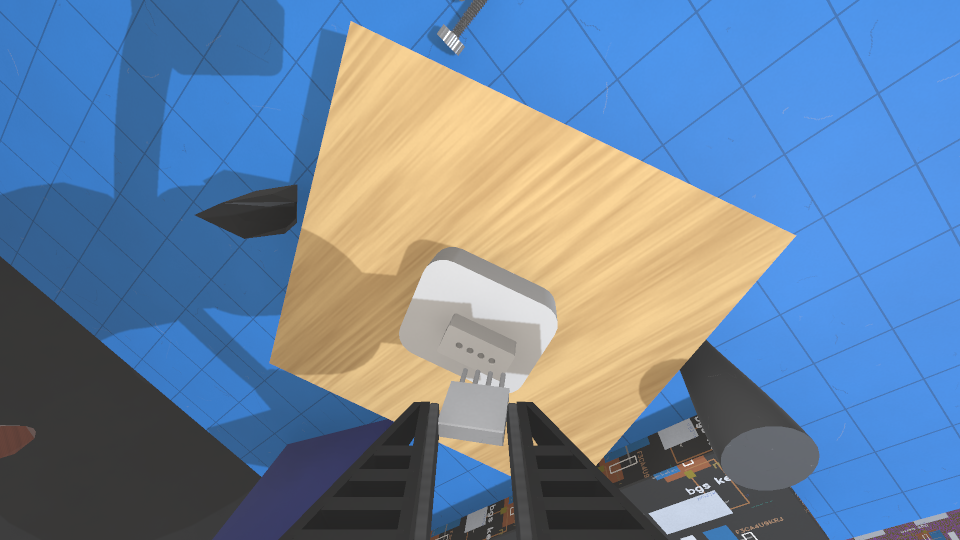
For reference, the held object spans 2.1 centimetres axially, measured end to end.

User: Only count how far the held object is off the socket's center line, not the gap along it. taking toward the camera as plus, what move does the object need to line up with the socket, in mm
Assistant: +1.3 mm
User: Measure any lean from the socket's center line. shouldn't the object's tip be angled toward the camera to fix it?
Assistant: no
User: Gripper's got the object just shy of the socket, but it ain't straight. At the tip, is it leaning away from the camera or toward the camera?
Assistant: Toward
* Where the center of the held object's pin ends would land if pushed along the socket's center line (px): (486, 360)
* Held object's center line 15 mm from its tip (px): (474, 413)
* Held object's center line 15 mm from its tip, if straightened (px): (475, 411)
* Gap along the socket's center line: 5.5 mm
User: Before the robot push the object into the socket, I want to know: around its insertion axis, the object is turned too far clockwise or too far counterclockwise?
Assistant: Too far counterclockwise
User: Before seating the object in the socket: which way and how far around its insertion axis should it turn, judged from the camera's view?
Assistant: clockwise 23°
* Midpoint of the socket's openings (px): (475, 353)
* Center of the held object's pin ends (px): (484, 372)
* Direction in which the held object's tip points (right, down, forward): [0.18, -0.40, 0.90]
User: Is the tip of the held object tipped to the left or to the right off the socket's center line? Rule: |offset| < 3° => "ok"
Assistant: ok
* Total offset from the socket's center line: 3.9 mm
